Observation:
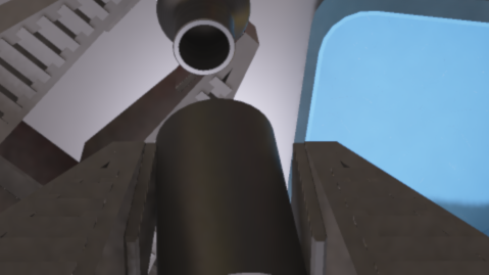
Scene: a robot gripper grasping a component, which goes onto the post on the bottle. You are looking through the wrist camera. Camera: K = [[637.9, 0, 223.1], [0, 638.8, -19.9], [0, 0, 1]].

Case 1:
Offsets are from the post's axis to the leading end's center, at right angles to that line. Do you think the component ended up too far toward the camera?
No

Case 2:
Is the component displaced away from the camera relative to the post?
Yes

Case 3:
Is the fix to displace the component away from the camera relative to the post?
No

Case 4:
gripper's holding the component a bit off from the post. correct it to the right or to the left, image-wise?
to the left

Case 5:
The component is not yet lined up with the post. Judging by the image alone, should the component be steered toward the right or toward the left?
Toward the left

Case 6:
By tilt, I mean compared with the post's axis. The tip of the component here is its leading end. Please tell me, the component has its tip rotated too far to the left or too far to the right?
Too far to the left.

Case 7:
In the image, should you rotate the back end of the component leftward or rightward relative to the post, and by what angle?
Leftward, 4°

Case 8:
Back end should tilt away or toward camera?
toward
